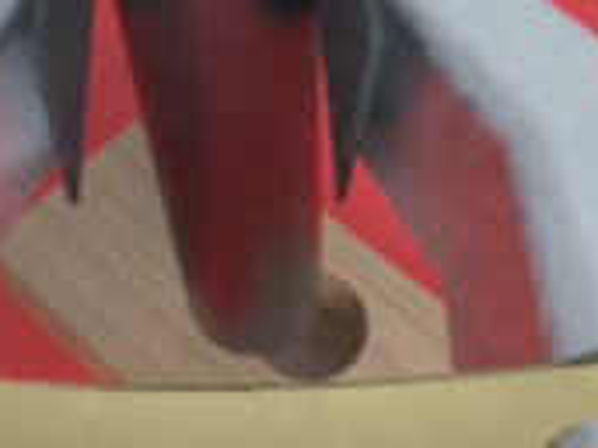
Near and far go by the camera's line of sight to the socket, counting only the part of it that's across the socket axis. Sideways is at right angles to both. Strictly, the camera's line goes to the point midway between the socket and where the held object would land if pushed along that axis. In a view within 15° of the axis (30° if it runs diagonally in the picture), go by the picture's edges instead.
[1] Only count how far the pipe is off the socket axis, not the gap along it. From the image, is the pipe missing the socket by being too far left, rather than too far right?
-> Yes
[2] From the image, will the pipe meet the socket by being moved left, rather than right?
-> No
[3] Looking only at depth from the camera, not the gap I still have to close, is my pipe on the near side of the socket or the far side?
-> It's on the near side.
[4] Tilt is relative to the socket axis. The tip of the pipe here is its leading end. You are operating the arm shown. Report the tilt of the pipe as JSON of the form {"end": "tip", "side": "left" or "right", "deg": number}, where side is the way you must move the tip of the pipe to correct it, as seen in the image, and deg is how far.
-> {"end": "tip", "side": "left", "deg": 11}
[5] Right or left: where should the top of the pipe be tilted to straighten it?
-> right
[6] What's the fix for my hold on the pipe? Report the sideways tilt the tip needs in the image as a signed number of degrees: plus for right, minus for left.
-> -11°
